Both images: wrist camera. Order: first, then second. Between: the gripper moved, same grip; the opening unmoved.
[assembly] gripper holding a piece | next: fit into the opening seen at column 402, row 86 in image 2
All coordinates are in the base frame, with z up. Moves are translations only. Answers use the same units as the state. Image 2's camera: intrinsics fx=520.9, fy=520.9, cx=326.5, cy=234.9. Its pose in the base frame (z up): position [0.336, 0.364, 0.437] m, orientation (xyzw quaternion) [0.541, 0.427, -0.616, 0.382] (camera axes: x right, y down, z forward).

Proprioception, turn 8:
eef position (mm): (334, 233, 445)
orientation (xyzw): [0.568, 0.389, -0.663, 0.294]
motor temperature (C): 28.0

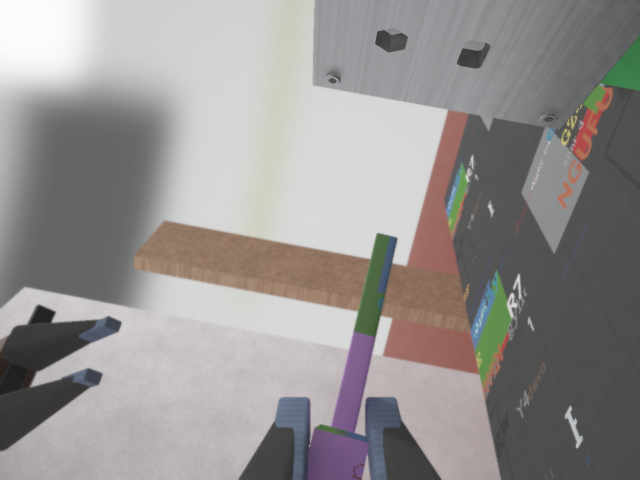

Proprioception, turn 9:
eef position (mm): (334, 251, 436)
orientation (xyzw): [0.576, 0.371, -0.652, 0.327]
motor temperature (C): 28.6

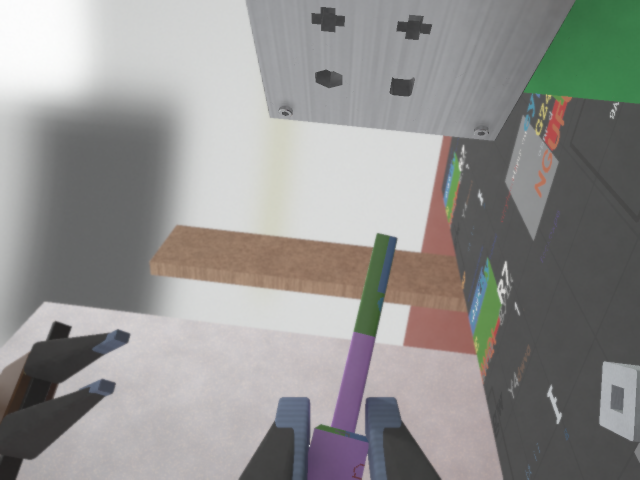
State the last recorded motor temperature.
28.6 C

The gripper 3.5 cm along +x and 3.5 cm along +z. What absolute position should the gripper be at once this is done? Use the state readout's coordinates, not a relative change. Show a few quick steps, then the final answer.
Now at (334, 251, 436)
Move by (35, 0, 35)
x: 334 + 35 = 369
y: 251 + 0 = 251
z: 436 + 35 = 471
So: (369, 251, 471)

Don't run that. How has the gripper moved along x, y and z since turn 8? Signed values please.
(0, 18, -9)
